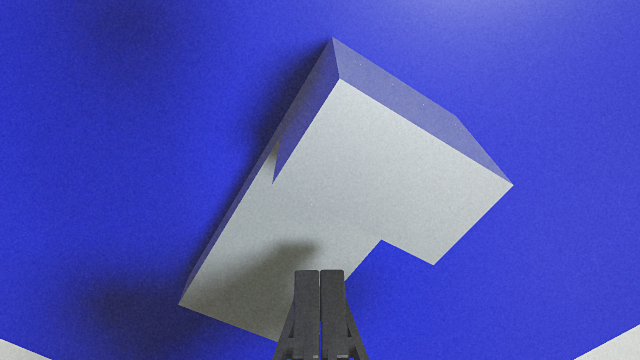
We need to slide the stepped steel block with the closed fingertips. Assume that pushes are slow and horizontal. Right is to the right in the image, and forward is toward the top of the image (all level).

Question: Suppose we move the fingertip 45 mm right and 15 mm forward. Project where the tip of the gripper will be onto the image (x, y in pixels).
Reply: [456, 240]

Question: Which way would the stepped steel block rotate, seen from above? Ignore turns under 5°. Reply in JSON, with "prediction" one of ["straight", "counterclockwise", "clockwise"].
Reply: {"prediction": "straight"}

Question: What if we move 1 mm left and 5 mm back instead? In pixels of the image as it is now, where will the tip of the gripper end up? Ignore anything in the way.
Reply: [317, 284]

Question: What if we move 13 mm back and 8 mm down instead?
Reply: [319, 284]

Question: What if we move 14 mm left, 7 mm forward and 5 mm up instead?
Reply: [275, 270]

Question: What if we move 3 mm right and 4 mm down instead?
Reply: [328, 266]

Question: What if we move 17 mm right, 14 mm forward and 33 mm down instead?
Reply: [362, 189]

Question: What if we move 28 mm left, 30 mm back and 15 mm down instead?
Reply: [251, 302]

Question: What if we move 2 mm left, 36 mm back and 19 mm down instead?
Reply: [314, 305]

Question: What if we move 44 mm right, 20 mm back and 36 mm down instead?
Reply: [417, 250]
